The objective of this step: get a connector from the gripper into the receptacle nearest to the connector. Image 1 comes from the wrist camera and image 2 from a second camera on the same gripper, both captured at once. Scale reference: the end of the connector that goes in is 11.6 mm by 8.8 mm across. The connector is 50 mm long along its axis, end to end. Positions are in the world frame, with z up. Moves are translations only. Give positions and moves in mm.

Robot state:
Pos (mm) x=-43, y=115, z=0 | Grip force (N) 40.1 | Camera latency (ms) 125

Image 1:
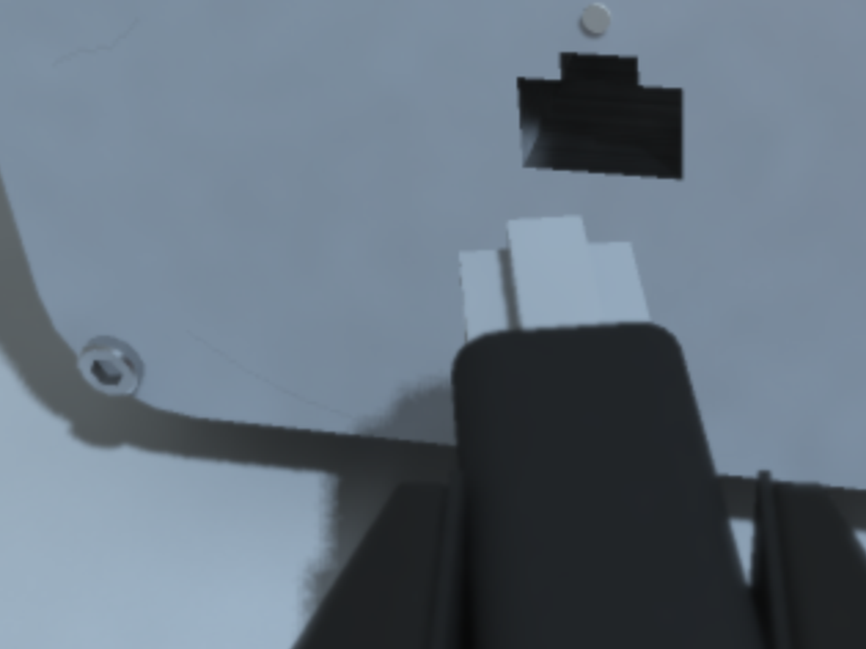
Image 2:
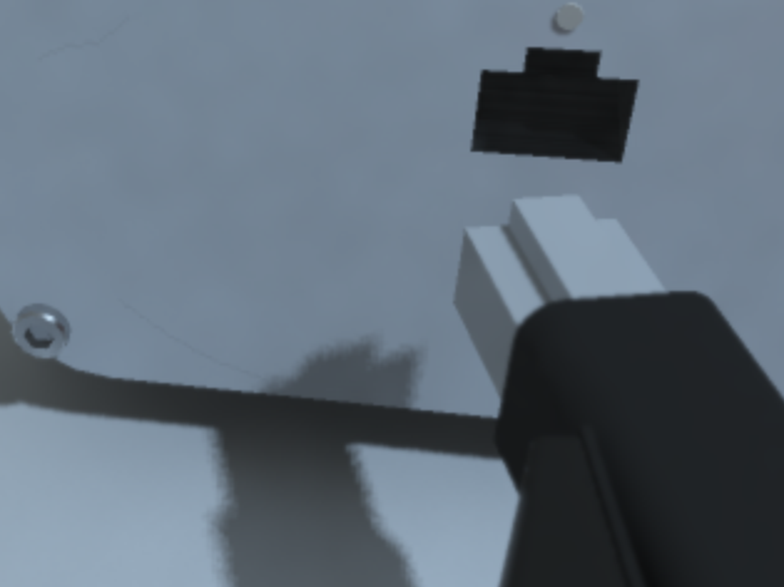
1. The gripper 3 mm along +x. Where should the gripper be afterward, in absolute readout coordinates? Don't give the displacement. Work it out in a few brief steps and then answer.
Now at x=-43, y=115, z=0
Move by x=3, y=0, z=0
x: -43 + 3 = -40
y: 115 + 0 = 115
z: 0 + 0 = 0
=> x=-40, y=115, z=0
